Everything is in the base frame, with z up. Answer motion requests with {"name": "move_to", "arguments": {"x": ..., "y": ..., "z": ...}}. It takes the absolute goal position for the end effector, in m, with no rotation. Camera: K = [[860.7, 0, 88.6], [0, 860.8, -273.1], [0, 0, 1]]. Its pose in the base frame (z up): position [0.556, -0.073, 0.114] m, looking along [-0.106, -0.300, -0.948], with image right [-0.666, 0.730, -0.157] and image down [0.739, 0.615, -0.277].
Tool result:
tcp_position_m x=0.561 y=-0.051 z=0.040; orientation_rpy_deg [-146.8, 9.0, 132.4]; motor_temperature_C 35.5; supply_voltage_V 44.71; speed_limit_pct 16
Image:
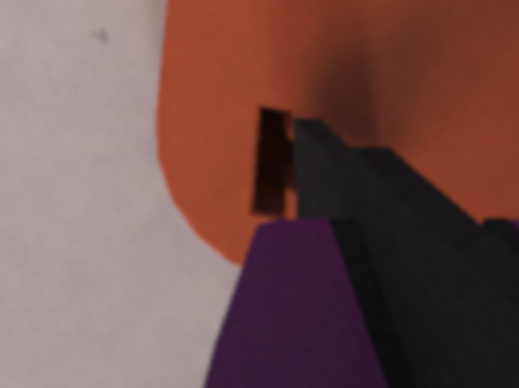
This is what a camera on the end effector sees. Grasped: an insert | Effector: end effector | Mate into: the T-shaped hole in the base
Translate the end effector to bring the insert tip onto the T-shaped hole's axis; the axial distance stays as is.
{"name": "move_to", "arguments": {"x": 0.563, "y": -0.053, "z": 0.040}}
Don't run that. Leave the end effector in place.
{"name": "move_to", "arguments": {"x": 0.561, "y": -0.051, "z": 0.040}}
